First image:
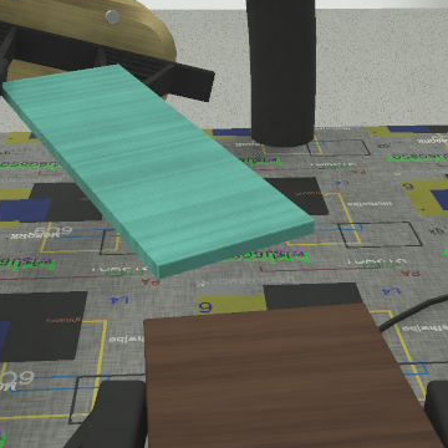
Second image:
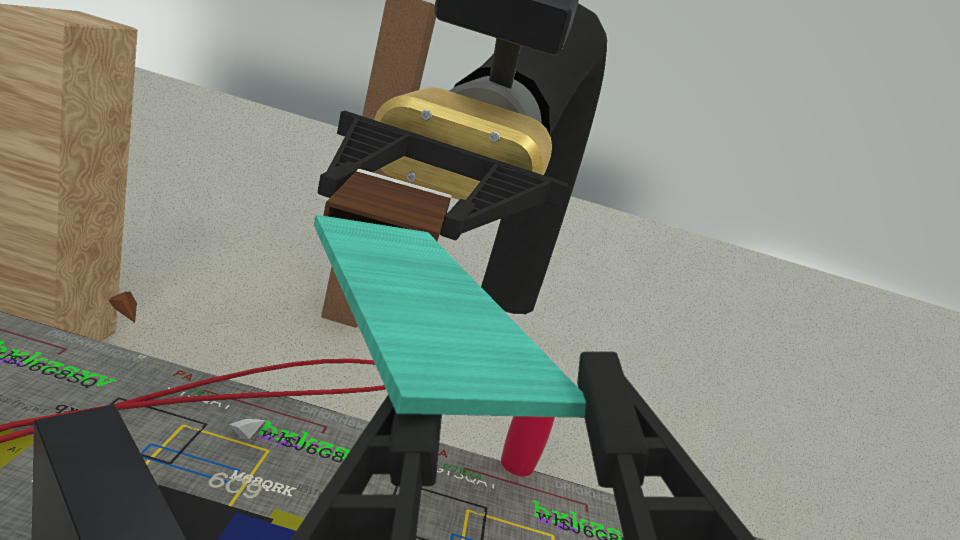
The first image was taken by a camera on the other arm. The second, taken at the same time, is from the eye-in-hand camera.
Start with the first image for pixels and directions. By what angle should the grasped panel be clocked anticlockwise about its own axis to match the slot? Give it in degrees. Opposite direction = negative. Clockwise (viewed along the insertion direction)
0.3
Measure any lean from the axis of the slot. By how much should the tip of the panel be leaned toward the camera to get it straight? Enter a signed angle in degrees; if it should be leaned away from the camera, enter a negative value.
13.5°
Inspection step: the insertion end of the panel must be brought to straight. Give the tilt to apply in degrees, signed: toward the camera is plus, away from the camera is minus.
13.5°
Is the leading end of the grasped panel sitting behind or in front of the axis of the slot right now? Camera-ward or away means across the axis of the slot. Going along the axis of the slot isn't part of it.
in front
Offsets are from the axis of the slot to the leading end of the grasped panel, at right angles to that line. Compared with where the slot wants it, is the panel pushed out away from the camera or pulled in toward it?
Pulled in
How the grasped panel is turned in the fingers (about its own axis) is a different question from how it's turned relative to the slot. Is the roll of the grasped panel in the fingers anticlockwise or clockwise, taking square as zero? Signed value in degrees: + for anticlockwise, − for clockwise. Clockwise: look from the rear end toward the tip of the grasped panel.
-15.6
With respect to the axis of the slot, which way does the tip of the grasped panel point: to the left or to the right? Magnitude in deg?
right, 20.4°
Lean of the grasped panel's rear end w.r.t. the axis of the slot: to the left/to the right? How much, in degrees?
left, 20.4°
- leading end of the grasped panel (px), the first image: (240, 248)
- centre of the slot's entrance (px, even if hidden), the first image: (256, 328)
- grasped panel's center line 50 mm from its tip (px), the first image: (127, 141)
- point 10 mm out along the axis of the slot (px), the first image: (247, 298)
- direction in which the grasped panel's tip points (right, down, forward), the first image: [0.52, 0.51, -0.69]
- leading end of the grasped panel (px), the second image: (372, 228)
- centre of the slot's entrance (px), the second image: (380, 226)
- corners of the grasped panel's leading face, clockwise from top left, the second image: (315, 214), (427, 232), (425, 241), (313, 225)
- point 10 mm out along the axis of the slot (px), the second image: (373, 238)
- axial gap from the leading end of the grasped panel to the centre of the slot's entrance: 18 mm
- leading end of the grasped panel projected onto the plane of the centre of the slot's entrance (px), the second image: (385, 209)
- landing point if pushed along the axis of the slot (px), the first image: (255, 296)
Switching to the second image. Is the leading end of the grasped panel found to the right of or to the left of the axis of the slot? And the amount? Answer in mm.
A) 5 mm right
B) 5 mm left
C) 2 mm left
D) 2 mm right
D
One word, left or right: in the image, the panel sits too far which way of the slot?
right
